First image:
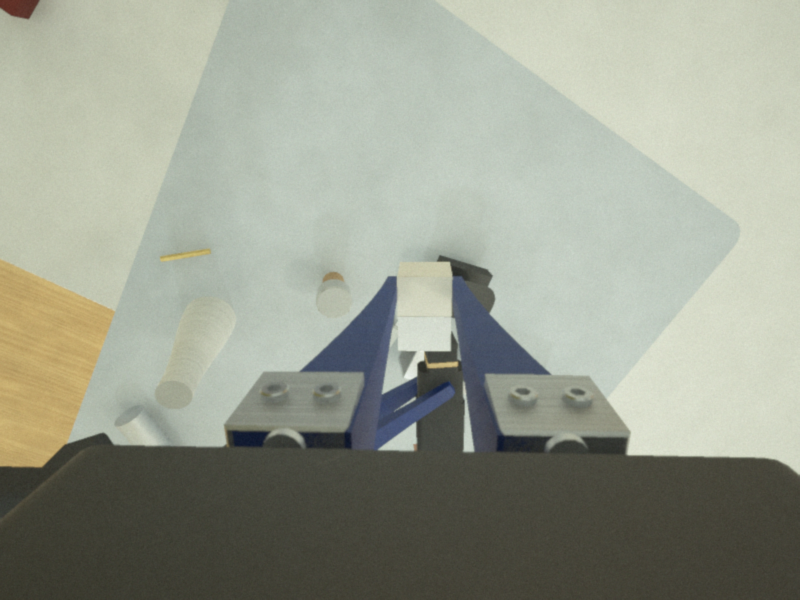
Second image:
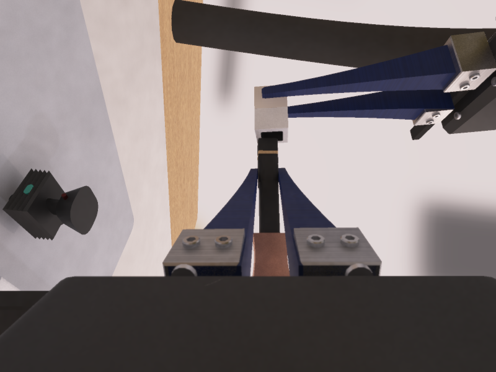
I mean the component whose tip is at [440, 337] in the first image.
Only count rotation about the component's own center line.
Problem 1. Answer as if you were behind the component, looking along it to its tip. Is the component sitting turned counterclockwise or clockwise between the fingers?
clockwise
